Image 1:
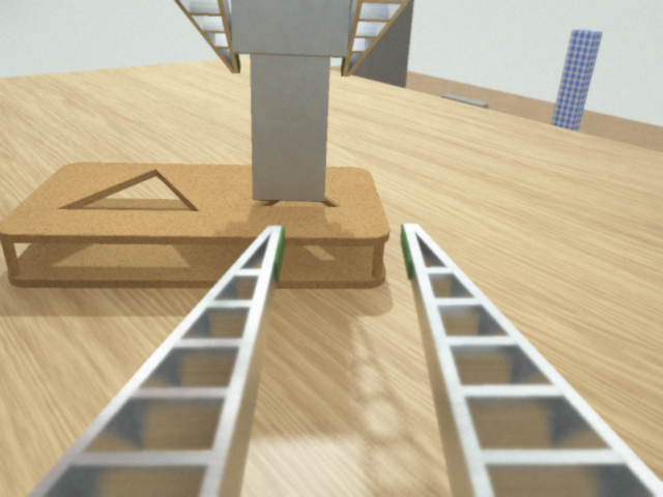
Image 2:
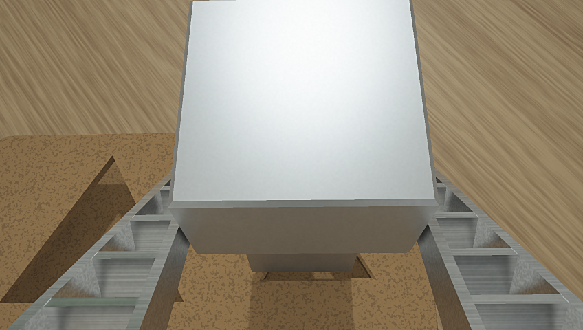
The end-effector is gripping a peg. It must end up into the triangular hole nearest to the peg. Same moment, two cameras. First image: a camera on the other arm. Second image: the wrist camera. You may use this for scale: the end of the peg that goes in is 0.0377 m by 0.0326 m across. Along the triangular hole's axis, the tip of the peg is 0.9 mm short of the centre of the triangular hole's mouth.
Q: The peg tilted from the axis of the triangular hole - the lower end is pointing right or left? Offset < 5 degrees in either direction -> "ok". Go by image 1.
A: ok
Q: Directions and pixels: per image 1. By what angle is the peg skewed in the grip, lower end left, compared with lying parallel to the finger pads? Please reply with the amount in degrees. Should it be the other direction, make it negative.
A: 0
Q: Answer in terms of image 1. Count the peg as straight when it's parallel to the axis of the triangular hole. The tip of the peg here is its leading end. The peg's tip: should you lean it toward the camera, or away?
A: away
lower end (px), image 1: (288, 194)
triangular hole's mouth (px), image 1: (300, 197)
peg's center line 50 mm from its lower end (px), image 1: (290, 101)
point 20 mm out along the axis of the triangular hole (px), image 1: (300, 161)
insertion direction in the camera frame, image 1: [-0.04, 0.89, 0.46]
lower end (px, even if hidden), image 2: (301, 244)
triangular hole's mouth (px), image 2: (317, 247)
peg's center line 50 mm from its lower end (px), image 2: (301, 195)
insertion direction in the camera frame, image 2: [0.02, 0.40, 0.92]
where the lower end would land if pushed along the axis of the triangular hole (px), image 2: (301, 245)
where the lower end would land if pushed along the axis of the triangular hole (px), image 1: (288, 196)
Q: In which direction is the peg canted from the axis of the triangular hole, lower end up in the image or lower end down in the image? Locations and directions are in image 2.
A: down
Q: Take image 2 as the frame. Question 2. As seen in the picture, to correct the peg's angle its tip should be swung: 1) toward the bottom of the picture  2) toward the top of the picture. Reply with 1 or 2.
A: 2
